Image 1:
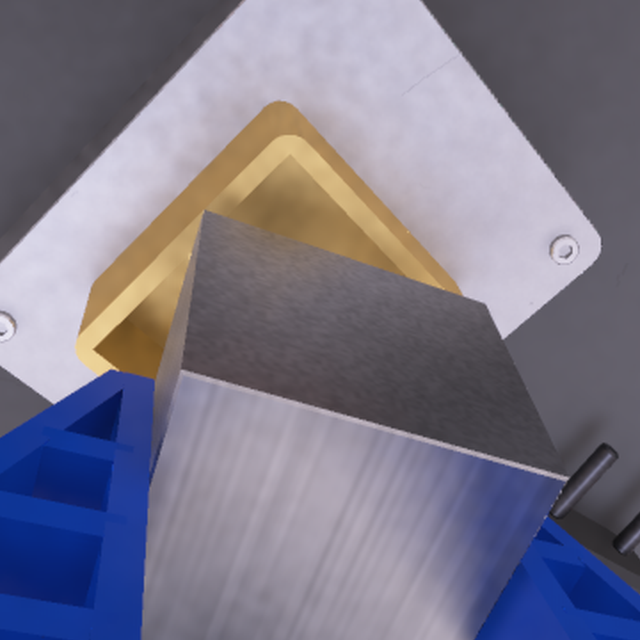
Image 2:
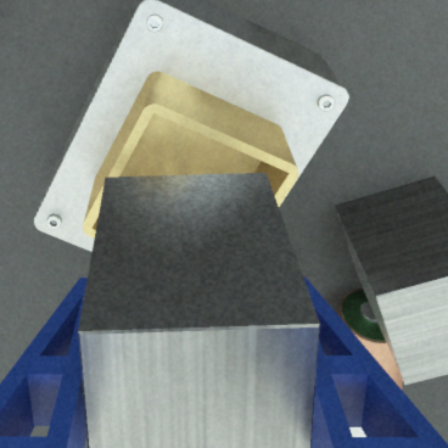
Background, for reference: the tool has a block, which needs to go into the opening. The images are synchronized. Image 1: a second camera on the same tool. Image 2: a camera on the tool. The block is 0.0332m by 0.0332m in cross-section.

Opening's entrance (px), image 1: [289, 347]
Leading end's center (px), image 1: [304, 383]
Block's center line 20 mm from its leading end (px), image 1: [311, 477]
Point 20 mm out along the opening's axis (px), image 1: [301, 424]
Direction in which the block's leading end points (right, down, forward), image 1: [-0.13, -0.57, 0.81]
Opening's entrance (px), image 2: [188, 201]
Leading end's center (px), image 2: [186, 242]
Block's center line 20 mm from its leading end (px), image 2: [192, 322]
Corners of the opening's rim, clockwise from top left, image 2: [153, 112], [289, 173], [219, 280], [91, 228]
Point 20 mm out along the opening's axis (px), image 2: [190, 268]
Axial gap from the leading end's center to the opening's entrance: 12 mm
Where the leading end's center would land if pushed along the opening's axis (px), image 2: [185, 205]
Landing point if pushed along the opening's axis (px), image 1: [296, 341]
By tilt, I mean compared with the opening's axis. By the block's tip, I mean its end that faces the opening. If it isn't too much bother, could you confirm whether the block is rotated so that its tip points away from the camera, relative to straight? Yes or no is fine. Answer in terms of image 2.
Yes
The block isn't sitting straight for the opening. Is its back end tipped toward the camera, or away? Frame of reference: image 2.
Toward
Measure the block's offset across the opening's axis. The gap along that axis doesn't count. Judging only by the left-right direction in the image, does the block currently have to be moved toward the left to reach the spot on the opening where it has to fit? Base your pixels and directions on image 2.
No
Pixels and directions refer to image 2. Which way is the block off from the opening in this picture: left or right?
left
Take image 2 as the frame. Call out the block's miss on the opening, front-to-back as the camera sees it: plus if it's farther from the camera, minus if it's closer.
+1 mm
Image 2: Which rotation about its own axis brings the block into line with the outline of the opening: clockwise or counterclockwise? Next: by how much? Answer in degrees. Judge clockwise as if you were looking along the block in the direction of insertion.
27° clockwise
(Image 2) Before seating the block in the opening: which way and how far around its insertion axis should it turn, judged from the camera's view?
clockwise 27°
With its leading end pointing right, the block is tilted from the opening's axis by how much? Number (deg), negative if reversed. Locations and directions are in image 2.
-2
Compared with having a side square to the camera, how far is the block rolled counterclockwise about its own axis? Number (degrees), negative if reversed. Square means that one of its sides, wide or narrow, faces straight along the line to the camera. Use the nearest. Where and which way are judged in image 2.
-3
